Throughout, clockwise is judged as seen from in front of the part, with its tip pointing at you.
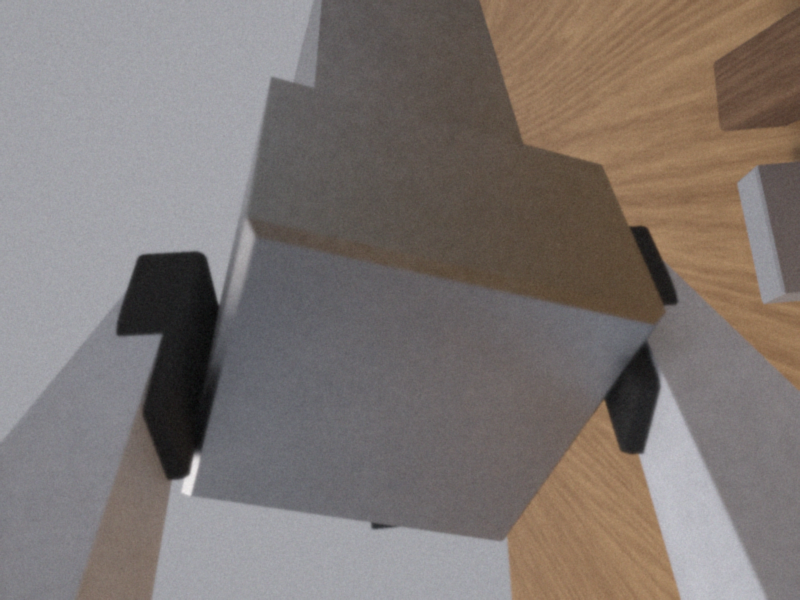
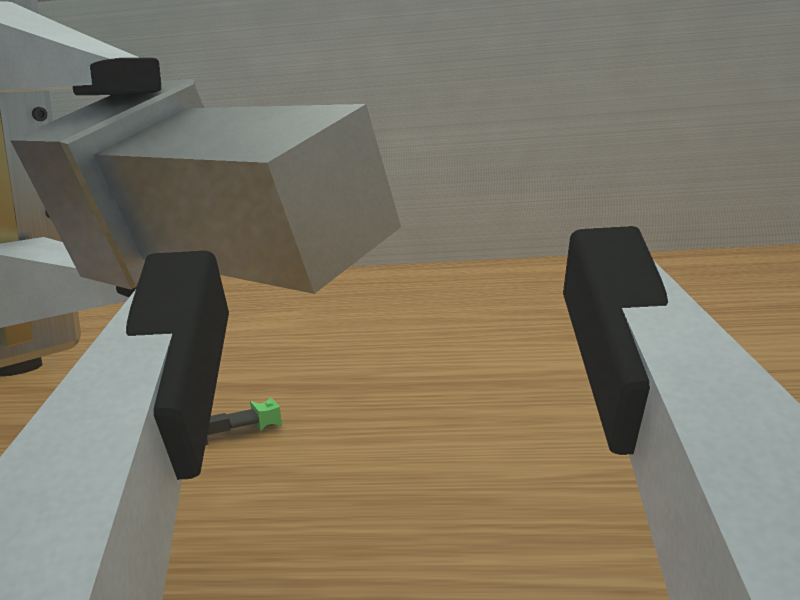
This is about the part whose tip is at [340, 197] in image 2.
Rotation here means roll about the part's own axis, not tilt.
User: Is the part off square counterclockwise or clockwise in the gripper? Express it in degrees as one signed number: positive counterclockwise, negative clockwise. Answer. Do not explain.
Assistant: 19.9

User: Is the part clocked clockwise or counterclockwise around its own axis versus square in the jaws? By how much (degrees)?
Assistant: 19.9° counterclockwise

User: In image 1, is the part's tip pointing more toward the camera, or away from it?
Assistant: away
